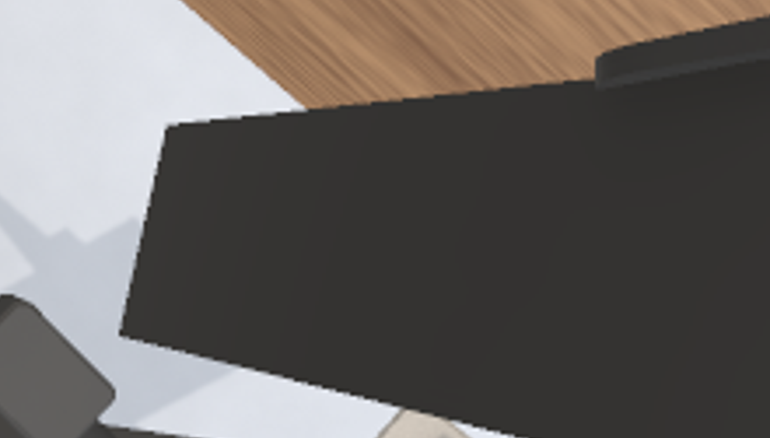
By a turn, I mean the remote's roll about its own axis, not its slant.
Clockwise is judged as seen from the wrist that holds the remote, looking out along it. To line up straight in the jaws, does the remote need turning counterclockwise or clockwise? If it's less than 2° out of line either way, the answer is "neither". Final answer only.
Counterclockwise
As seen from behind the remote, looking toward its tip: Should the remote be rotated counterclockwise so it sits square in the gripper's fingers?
Yes
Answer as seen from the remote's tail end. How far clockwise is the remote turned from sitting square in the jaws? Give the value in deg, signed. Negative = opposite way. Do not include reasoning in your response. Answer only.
12
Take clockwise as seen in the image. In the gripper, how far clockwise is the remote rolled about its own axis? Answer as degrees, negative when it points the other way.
12
